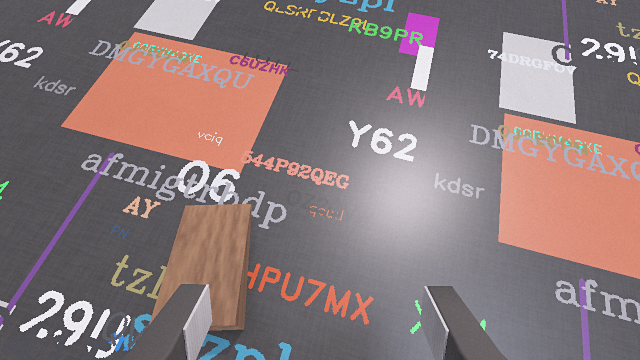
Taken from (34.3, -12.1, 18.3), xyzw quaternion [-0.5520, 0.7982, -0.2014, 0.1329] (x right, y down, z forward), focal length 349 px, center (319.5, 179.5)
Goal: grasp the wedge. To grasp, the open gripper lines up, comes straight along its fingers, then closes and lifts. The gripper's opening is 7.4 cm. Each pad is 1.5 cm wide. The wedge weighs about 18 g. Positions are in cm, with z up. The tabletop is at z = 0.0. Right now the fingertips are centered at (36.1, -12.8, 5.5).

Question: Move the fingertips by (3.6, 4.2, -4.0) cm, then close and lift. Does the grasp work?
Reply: Yes.

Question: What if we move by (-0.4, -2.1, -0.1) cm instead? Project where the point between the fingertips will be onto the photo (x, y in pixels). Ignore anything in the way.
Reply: (374, 292)

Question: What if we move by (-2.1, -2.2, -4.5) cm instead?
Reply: (379, 347)

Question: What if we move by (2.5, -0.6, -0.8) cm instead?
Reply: (307, 241)

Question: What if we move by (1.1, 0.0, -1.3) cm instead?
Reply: (306, 281)

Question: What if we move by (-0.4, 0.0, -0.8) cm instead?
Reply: (320, 318)

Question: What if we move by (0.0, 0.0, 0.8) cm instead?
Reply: (316, 300)

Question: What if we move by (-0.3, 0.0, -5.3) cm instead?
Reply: (318, 327)
